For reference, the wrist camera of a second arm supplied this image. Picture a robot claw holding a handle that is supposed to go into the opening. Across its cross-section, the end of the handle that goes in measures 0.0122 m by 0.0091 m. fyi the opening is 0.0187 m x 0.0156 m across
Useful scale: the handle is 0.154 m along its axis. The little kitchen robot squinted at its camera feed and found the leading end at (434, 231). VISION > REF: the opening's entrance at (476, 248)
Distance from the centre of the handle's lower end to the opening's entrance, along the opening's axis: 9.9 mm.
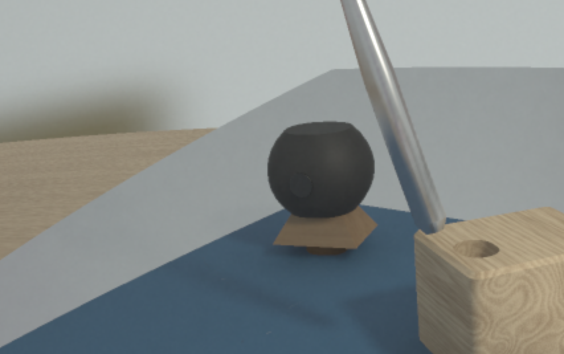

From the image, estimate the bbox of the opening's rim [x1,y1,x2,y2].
[453, 239, 499, 257]

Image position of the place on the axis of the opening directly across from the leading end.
(475, 222)

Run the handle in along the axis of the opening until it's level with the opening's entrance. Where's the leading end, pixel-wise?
(435, 257)

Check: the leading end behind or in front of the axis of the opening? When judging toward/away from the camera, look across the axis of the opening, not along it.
In front

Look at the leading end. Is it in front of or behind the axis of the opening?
In front

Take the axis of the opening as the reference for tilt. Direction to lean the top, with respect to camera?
Toward the camera.

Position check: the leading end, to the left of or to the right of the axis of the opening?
Left

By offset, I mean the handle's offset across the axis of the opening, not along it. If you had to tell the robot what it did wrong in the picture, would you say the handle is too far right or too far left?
I'd say it's too far left.

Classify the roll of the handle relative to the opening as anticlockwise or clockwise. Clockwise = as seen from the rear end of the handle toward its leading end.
Anticlockwise

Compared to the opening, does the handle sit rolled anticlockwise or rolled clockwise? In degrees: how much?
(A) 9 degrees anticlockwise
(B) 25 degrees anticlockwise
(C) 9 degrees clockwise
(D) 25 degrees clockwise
B

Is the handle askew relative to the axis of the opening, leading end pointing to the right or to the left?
Right

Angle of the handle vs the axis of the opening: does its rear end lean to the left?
Yes
